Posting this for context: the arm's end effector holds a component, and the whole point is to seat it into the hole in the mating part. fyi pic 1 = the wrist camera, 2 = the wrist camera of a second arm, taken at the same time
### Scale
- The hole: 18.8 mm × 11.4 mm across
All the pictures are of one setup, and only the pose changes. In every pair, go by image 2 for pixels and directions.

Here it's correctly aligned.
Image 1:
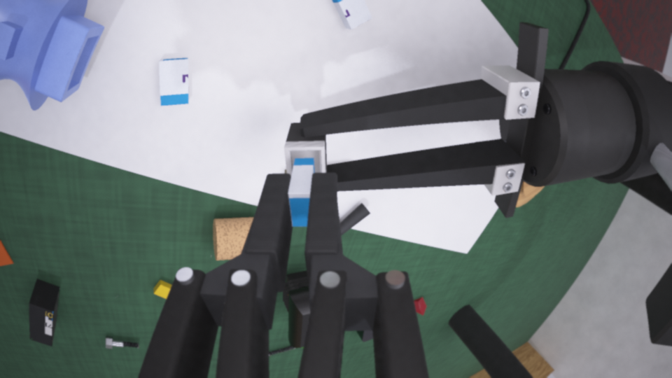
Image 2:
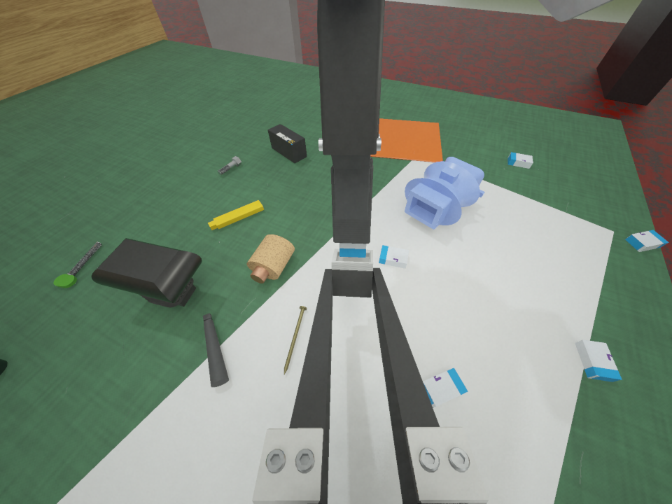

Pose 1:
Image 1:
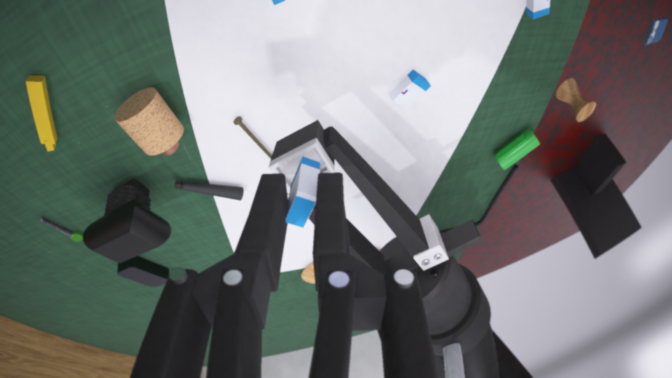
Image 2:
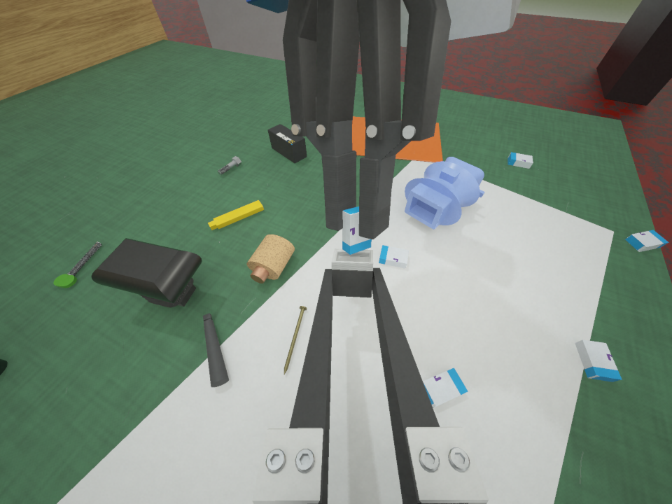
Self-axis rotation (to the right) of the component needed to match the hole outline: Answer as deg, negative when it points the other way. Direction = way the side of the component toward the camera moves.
-39

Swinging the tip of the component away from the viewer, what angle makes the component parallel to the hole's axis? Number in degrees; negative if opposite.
0

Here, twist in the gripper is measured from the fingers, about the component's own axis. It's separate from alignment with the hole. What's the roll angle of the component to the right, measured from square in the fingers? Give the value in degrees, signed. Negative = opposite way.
-23

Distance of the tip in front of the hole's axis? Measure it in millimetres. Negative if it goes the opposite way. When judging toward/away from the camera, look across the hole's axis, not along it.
0.1
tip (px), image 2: (356, 248)

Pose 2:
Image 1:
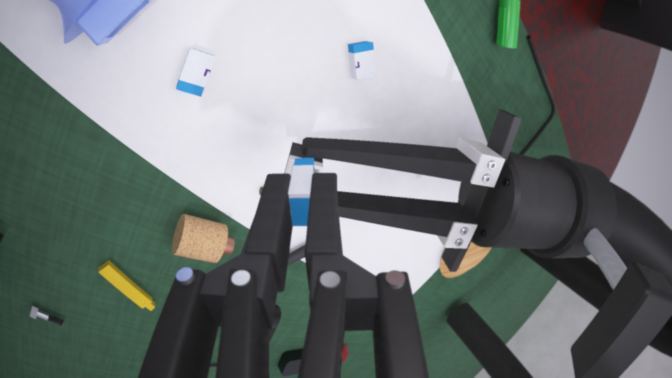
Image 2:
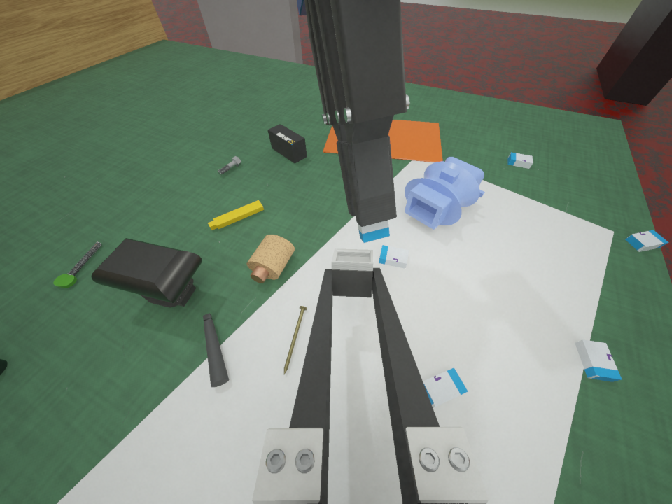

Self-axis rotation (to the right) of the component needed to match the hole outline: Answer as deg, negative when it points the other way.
-18

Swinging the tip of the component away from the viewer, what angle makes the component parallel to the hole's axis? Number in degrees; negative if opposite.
0

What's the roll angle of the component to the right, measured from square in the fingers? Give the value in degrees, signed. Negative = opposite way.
0

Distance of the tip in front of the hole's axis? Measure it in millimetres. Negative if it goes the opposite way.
0.1
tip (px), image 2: (374, 237)

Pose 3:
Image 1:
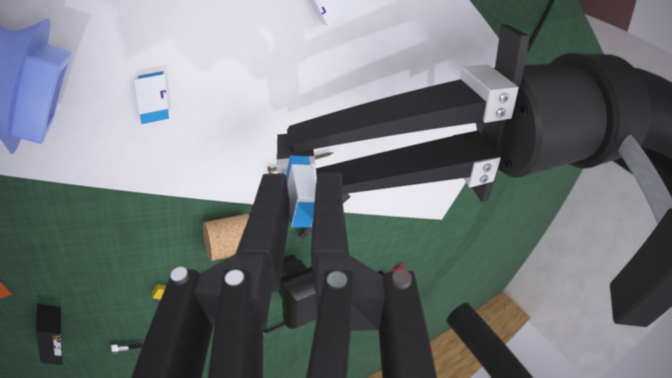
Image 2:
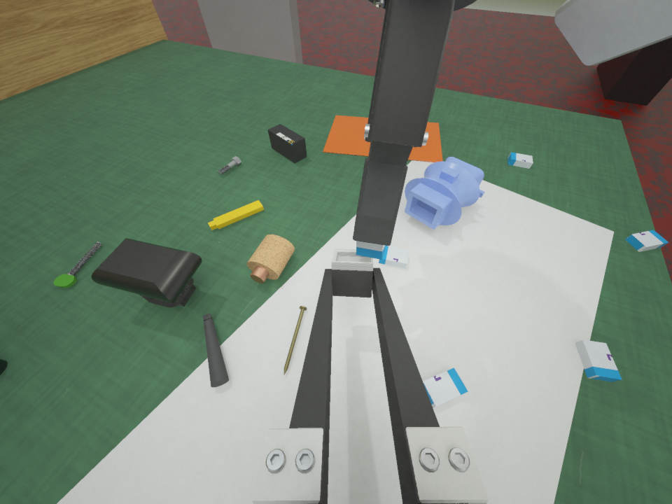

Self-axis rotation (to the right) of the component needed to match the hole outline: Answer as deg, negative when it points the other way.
15

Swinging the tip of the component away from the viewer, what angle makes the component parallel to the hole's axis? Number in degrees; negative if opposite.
-5

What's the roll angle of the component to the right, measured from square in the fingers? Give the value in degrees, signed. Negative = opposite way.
-15
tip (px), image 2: (370, 253)
